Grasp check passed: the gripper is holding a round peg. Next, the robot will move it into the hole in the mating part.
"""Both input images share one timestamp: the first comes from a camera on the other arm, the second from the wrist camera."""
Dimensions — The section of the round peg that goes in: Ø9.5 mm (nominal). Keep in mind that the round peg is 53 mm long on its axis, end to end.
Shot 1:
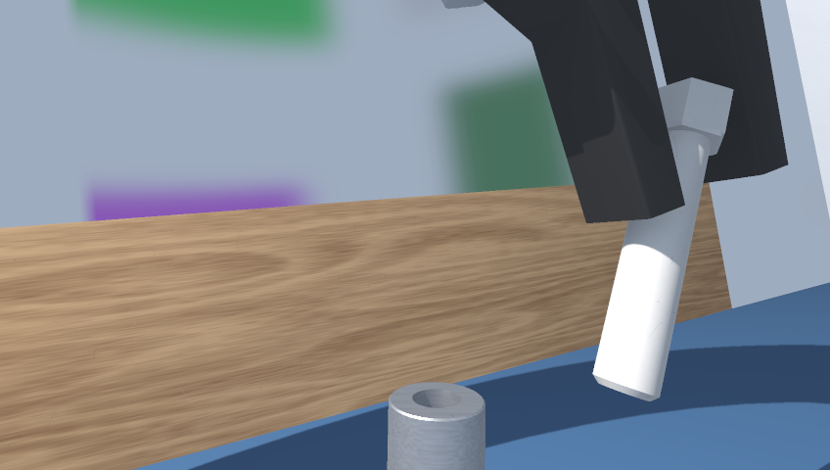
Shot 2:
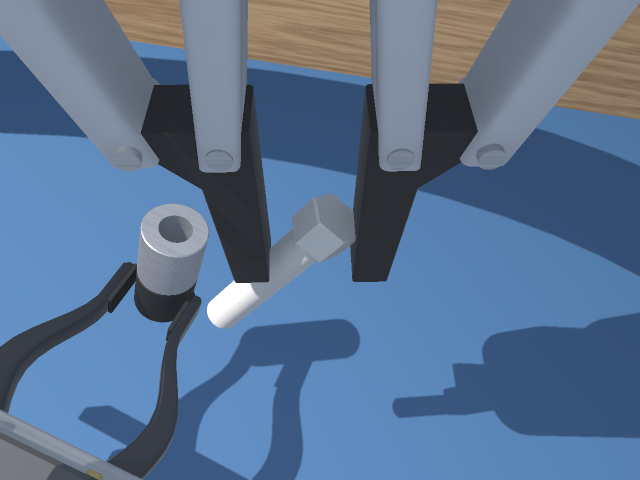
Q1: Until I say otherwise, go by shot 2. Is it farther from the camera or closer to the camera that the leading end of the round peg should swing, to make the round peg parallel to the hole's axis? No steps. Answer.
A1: Farther
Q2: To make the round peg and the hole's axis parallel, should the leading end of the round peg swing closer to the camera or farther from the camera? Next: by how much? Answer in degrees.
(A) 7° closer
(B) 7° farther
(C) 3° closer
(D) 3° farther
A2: D
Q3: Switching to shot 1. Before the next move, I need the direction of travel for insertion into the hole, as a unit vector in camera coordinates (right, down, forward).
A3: [-0.02, 1.00, -0.05]
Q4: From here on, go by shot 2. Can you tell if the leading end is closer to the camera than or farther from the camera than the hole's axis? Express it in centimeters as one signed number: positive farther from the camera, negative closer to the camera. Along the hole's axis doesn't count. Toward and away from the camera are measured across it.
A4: -3.5
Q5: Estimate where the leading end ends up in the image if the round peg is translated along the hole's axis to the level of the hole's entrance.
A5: (213, 333)
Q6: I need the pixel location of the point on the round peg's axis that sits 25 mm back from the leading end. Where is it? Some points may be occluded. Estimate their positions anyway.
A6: (268, 274)
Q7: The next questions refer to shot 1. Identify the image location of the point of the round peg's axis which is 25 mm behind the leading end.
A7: (655, 243)
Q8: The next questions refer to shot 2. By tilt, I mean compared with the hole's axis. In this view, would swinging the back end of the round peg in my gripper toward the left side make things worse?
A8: No
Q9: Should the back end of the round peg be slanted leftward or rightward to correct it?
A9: It should be slanted leftward.
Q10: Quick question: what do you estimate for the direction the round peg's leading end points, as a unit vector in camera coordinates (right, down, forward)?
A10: [-0.61, 0.49, 0.62]
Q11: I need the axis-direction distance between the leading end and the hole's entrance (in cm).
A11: 1.2
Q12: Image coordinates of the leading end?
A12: (220, 314)
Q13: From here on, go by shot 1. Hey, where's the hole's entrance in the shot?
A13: (436, 398)
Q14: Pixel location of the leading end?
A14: (623, 391)
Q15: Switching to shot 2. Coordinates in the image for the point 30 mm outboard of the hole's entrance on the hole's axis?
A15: (187, 168)
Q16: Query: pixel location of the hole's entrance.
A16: (175, 228)
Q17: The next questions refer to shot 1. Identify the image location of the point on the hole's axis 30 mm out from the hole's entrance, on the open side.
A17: (438, 269)
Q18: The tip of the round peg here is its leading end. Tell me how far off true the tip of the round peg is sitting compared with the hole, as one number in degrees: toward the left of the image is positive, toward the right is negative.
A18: 15°
